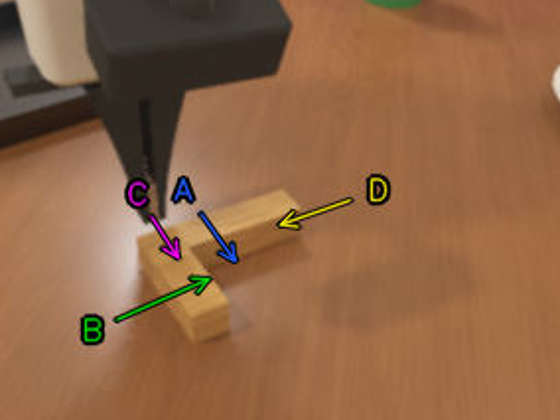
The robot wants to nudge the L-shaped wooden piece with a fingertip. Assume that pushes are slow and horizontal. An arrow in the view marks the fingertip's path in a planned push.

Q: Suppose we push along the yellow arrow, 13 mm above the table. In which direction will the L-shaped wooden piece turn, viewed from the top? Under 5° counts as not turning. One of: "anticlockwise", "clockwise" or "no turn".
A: no turn
